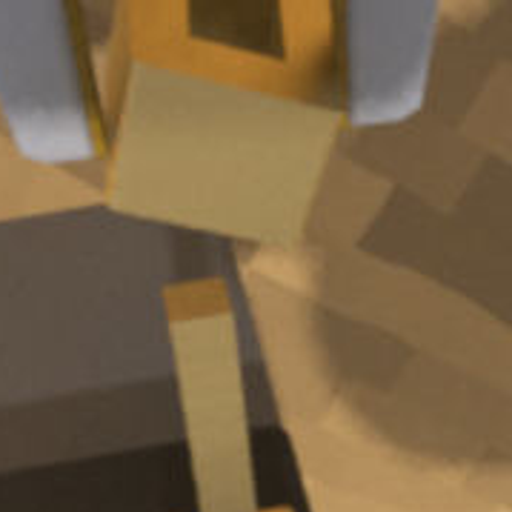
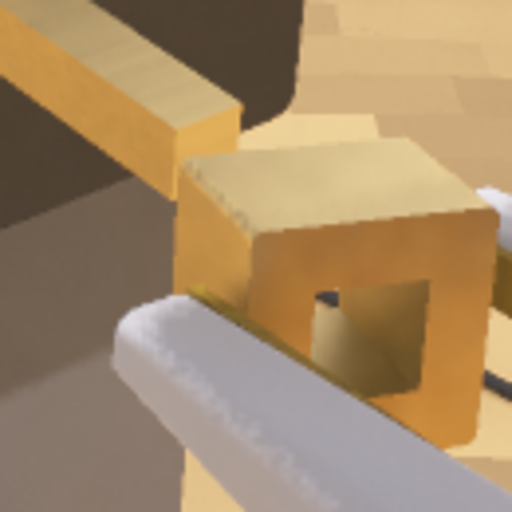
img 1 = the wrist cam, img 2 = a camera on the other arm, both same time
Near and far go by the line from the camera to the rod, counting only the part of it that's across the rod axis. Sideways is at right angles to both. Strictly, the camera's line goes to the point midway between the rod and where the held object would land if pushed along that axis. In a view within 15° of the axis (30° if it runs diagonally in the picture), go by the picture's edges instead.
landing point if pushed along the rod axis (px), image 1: [215, 284]
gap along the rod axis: 12.4 mm
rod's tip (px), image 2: [206, 152]
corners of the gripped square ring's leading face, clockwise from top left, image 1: [103, 77], [284, 121], [298, 252], [105, 211]
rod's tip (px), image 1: [197, 299]
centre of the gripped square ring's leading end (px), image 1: [200, 164]
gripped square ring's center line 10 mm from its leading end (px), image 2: [345, 318]

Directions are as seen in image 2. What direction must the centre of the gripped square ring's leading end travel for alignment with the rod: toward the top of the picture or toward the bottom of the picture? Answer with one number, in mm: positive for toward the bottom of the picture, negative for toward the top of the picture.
-3.1

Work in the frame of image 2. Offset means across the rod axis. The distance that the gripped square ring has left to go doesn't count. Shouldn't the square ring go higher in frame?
Yes
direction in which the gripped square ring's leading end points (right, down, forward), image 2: [-0.36, -0.35, 0.86]
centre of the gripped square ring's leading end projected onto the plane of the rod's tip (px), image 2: [182, 184]
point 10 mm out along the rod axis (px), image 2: [292, 213]
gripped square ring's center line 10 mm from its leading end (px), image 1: [224, 61]
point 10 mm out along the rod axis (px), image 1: [183, 204]

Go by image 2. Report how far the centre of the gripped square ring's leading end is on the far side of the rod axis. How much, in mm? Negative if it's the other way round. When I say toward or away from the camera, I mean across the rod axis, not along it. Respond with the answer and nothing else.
-0.2

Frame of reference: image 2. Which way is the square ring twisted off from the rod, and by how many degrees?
Clockwise, 5°

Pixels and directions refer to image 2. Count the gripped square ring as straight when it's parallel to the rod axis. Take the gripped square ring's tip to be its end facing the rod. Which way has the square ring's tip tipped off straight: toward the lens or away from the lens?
Away from the lens, by 21°.

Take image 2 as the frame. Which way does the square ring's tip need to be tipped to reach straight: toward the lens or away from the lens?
Toward the lens, by 21°.
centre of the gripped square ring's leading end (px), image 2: [288, 261]

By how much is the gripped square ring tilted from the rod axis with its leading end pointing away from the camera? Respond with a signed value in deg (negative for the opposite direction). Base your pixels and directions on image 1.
10

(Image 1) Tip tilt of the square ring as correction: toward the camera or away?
As correction, the tip should be tilted 10° toward the camera.
